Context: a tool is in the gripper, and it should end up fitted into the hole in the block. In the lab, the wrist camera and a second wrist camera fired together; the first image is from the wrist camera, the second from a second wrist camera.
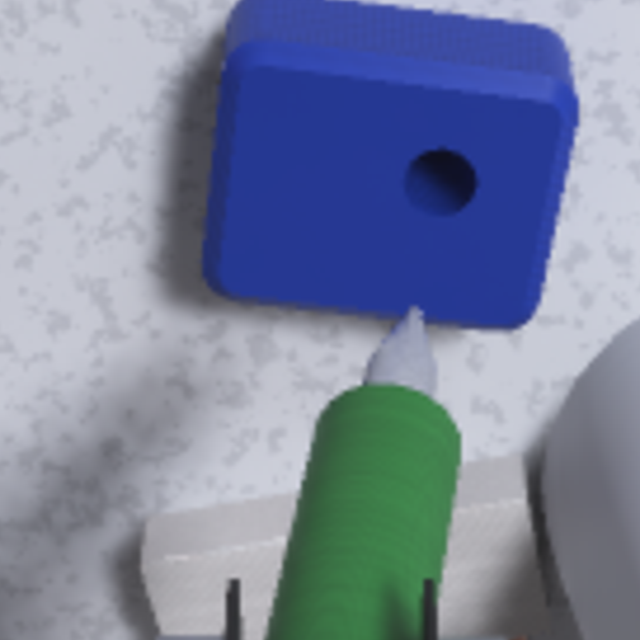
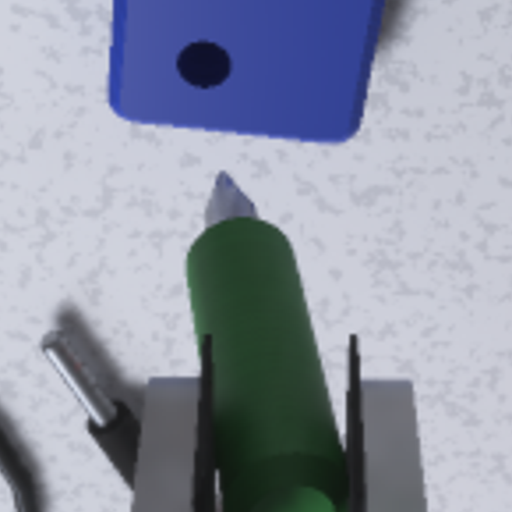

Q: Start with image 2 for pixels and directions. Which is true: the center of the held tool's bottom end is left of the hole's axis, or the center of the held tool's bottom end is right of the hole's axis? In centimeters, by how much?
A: Right, 0.29 cm
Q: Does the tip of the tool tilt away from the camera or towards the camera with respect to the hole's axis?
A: Away
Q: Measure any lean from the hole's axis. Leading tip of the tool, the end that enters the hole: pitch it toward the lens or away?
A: Toward the lens
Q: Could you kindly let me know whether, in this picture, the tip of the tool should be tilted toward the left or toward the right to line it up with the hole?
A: The tip should be tilted toward the right.
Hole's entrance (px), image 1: (440, 183)
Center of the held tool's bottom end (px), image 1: (414, 310)
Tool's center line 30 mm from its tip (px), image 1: (367, 544)
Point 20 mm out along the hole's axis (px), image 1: (448, 291)
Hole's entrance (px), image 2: (204, 64)
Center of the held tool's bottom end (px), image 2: (222, 174)
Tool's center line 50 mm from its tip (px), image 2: (280, 465)
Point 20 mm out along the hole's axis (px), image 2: (197, 162)
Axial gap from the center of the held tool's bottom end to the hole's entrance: 2.27 cm
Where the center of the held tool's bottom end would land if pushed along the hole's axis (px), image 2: (227, 62)
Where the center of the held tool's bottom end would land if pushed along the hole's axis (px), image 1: (408, 186)
